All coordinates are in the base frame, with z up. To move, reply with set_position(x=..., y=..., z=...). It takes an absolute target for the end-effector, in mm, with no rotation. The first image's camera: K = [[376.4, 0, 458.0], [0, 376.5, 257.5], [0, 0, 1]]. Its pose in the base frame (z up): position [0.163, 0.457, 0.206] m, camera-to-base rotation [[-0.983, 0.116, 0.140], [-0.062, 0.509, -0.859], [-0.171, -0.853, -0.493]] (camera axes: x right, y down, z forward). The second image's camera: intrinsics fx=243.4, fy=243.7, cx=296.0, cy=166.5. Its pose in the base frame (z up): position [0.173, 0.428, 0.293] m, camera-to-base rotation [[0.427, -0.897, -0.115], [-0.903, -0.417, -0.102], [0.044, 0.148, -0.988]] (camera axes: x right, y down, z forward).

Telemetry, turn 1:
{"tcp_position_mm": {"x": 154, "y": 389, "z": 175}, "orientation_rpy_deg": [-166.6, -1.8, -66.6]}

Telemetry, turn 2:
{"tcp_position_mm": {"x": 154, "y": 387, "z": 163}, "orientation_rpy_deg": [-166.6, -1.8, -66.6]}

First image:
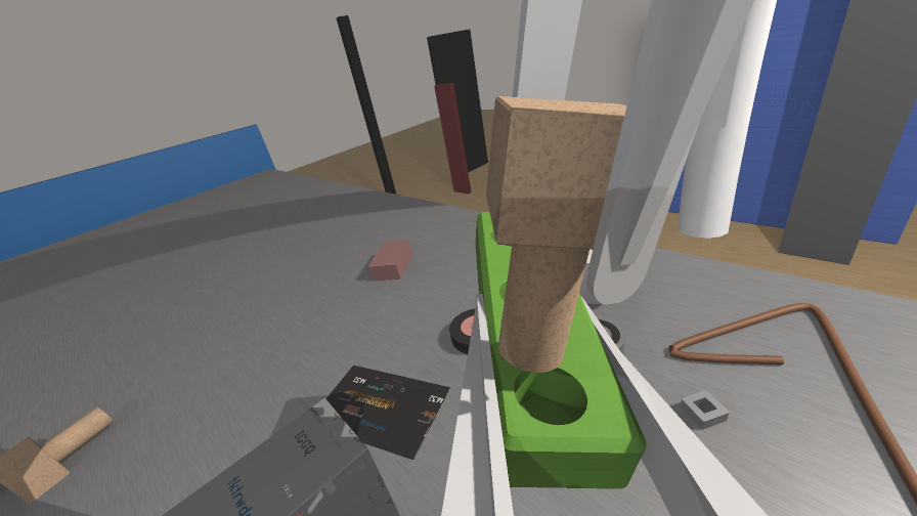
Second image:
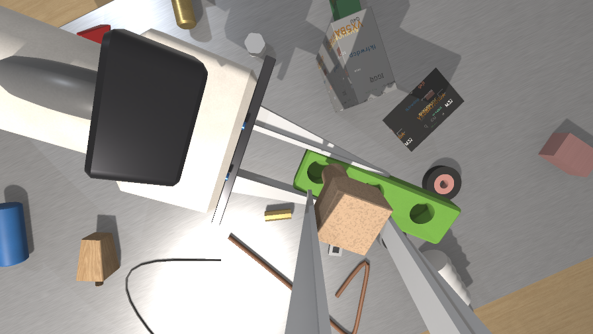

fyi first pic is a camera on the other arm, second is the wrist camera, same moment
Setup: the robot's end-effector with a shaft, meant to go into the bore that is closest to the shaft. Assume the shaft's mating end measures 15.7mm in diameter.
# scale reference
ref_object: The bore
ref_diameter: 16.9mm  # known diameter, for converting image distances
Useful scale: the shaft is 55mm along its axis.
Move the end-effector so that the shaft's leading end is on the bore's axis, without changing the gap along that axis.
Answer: set_position(x=150, y=395, z=162)

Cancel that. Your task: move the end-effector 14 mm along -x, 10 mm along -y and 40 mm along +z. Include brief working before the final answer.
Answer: Now at {"x": 154, "y": 387, "z": 163}
Move by {"x": -14, "y": -10, "z": 40}
x: 154 - 14 = 140
y: 387 - 10 = 377
z: 163 + 40 = 203
Answer: set_position(x=140, y=377, z=203)

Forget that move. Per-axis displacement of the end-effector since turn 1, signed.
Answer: {"x": 0, "y": -2, "z": -12}

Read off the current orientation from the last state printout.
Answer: [-166.6, -1.8, -66.6]
